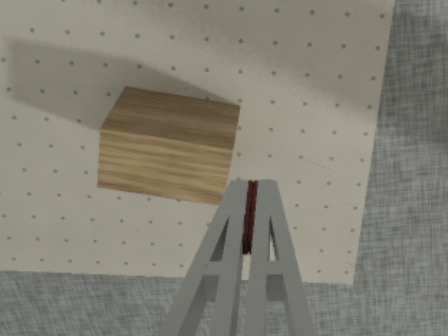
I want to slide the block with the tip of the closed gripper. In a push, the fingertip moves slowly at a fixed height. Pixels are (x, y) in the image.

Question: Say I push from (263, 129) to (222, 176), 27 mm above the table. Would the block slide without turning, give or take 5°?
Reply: No.
